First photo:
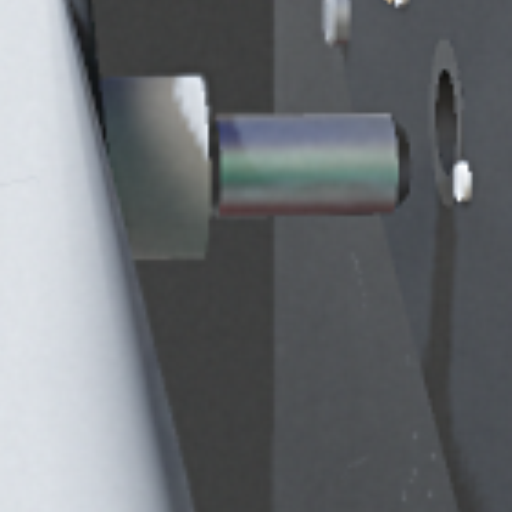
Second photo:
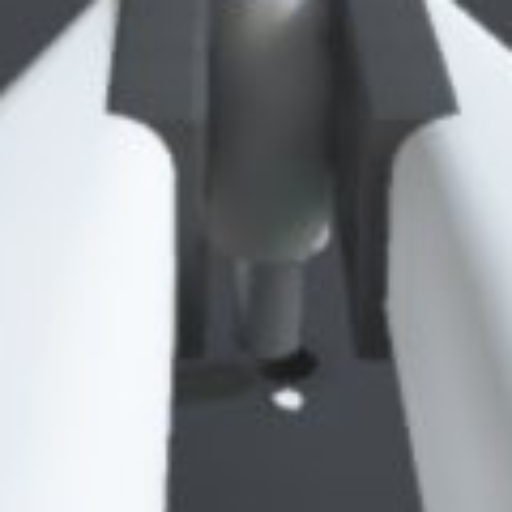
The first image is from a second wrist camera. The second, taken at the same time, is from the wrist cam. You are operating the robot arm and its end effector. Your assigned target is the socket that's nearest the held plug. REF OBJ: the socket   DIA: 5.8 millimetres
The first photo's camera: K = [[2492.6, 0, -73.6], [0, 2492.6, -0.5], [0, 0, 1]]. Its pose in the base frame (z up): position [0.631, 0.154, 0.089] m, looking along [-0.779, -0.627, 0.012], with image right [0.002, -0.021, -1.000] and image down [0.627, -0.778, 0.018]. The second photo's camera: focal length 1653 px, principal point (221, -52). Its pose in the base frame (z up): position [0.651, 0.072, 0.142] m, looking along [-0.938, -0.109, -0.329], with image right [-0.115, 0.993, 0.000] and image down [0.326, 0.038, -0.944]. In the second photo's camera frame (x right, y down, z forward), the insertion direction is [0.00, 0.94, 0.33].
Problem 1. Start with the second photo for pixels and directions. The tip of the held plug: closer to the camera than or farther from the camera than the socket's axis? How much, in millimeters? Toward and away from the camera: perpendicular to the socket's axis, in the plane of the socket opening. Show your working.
The second photo: tip at (266, 348), socket at (283, 363)
The first photo: tip at (404, 163), socket at (446, 121)
Let g be the gap along the axis, d the offset away from the second photo's camera, and s the offset to the right in the second photo
s ≈ -1.5 mm
In the second photo it looks 1.1 mm out along the axis: 0.84 g + 0.55 d = 1.1
In the first photo it looks 2.2 mm across the axis (down is positive): -0.61 d - 0.79 s = 2.2
Solving: g = 2.4 mm, d = -1.7 mm
So: Closer, 1.7 mm
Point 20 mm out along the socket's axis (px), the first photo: (78, 128)
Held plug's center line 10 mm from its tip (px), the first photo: (218, 166)
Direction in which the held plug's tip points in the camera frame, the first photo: [1.00, -0.02, -0.01]
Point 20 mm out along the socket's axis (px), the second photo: (286, 149)
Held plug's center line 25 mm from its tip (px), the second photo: (269, 73)
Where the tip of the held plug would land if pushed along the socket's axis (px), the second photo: (266, 374)
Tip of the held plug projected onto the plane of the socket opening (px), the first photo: (449, 162)
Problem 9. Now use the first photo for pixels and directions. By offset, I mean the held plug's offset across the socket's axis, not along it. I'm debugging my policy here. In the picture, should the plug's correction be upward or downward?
Upward
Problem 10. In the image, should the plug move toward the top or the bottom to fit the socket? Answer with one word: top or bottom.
top
